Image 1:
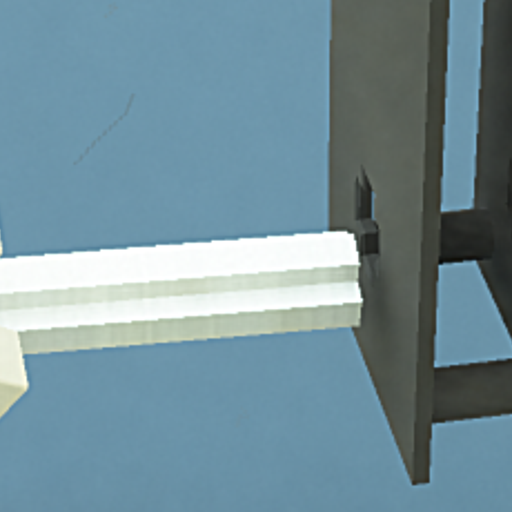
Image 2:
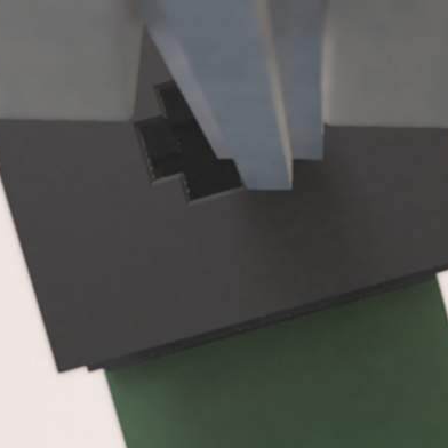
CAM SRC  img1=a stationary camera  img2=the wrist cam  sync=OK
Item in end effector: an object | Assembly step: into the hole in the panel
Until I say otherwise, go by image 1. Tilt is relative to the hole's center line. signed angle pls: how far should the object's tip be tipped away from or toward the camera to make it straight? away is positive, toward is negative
+2°
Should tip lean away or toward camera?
away
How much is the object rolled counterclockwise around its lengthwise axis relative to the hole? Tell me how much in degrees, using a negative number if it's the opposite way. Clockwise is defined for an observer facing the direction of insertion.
-17
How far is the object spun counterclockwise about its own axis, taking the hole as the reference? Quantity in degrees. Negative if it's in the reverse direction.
-17
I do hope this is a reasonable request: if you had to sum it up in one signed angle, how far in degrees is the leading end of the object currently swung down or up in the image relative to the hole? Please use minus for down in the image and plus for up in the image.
-2°
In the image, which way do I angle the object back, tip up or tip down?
Tip up
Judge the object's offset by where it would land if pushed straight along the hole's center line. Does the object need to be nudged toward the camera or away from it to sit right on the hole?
Away from it
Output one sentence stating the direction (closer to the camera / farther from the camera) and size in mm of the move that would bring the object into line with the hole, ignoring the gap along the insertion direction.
Move it 3.3 mm farther from the camera.
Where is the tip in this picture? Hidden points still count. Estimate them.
(353, 278)
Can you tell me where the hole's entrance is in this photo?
(367, 226)
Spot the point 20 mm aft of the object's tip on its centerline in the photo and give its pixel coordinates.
(131, 296)
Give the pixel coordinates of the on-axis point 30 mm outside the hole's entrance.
(37, 261)
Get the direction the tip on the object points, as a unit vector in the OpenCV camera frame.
[0.98, -0.11, 0.15]
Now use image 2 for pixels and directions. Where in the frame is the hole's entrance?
(200, 137)
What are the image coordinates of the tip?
(270, 136)
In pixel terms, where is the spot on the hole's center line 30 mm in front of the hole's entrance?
(164, 18)
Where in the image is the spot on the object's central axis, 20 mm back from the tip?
(254, 70)
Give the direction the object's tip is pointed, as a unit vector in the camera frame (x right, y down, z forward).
[0.04, -0.08, 1.00]
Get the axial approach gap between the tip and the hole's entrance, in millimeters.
2.4
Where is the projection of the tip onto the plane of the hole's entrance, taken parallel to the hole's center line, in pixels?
(270, 142)
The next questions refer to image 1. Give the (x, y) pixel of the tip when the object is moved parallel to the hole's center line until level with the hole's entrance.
(379, 275)
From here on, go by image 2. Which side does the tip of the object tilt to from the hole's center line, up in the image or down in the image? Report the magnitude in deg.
1° up
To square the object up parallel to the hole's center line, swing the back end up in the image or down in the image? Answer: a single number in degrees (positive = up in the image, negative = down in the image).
+1
